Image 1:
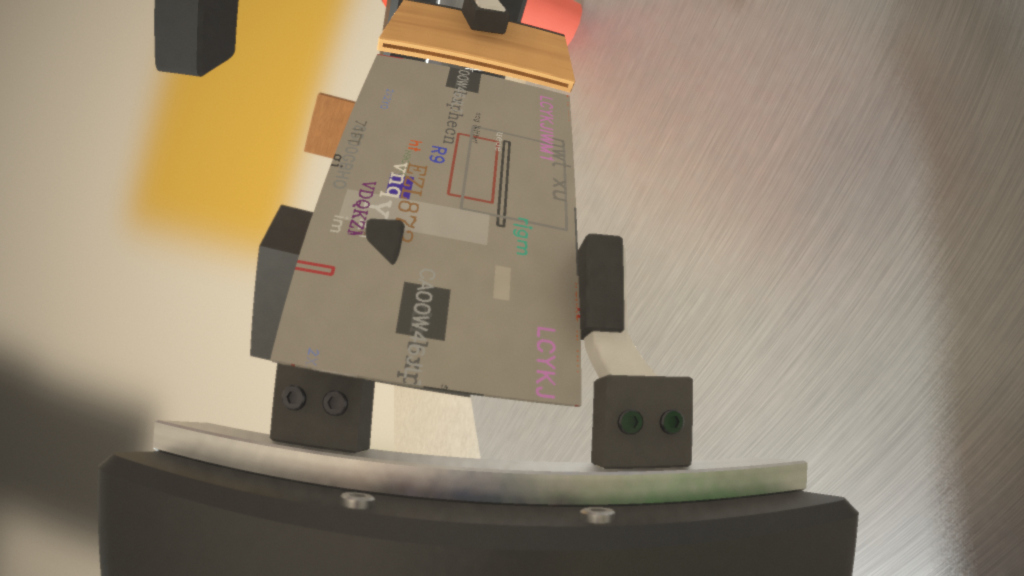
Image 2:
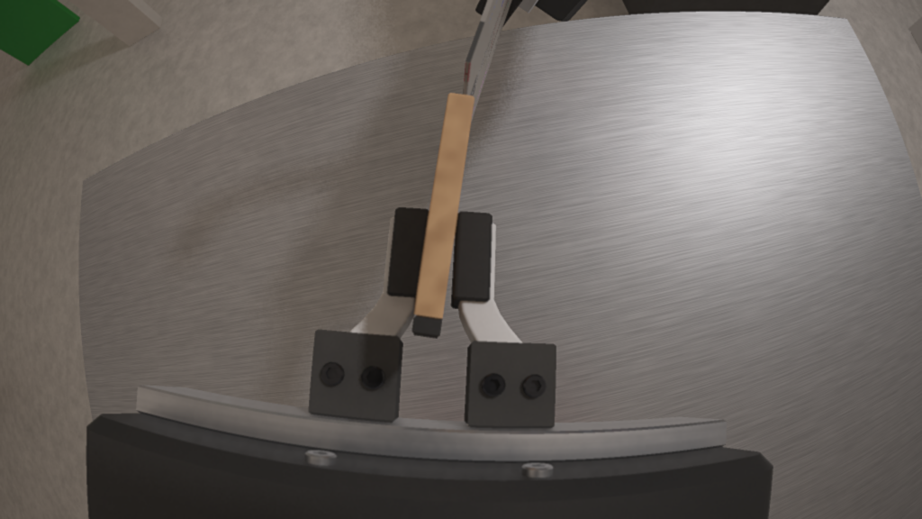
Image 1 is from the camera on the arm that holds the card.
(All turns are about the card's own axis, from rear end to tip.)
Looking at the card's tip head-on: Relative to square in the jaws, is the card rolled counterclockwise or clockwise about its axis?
Counterclockwise

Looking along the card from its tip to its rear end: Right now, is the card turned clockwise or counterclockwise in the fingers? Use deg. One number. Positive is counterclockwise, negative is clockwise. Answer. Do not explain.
11

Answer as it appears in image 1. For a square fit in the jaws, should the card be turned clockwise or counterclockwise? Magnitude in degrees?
Counterclockwise, 11°
